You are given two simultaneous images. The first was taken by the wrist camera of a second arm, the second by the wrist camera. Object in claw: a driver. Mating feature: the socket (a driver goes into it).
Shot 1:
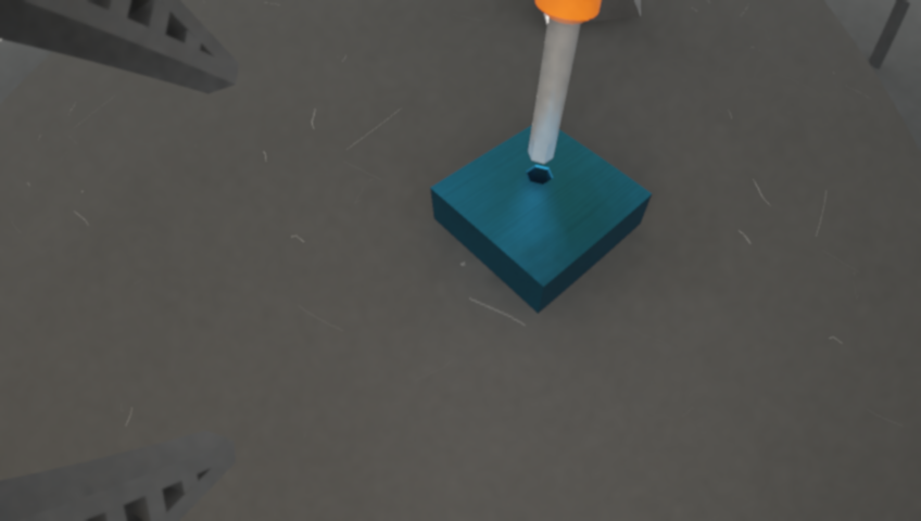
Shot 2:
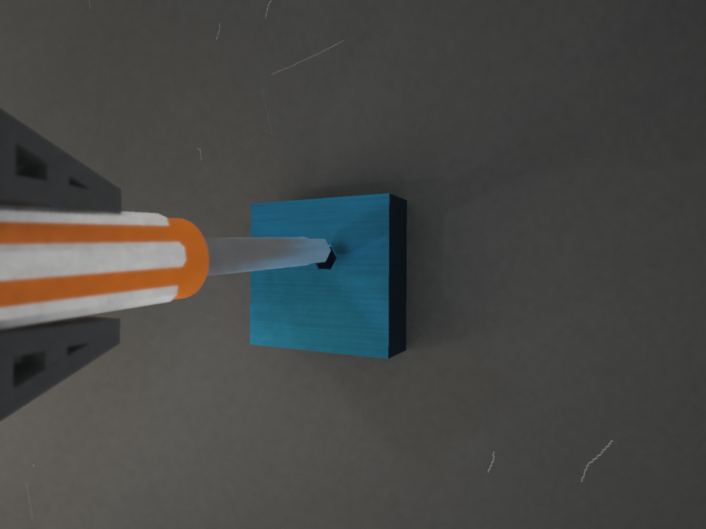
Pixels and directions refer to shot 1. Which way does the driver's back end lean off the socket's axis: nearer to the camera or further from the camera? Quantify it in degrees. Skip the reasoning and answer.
Nearer, 2°
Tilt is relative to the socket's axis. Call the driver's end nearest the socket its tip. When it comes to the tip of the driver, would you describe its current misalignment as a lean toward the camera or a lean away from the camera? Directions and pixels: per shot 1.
Away
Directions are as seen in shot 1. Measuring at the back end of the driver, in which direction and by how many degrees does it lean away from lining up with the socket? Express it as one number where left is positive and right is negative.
-3°
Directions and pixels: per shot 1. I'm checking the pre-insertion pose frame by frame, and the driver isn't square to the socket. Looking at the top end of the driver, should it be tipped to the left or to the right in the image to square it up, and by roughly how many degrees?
To the left, about 3°
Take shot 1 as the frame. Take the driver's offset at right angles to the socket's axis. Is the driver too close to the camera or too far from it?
Too far
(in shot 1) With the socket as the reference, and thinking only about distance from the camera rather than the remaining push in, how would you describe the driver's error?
Further from the camera than the target
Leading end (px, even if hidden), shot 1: (540, 155)
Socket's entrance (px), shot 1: (539, 174)
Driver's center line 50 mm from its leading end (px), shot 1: (561, 35)
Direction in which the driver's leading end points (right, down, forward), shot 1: [-0.01, 0.53, 0.85]
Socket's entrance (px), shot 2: (324, 257)
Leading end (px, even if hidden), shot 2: (320, 250)
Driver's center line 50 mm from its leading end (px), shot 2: (213, 256)
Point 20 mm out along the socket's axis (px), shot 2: (291, 256)
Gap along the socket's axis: 6.4 mm
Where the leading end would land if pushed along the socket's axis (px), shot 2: (329, 251)
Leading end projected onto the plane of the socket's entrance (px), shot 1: (538, 168)
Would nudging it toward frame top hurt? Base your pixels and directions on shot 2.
Yes
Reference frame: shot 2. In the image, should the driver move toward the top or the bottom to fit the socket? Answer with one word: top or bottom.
bottom
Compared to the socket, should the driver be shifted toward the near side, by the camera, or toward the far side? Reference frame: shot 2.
Toward the far side, 2.0 mm.
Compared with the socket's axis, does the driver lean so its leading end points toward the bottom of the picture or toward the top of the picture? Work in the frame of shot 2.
Up
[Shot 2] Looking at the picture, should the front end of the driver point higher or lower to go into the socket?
lower
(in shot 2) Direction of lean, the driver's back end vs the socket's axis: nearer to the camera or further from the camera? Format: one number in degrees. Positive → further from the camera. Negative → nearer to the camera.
0
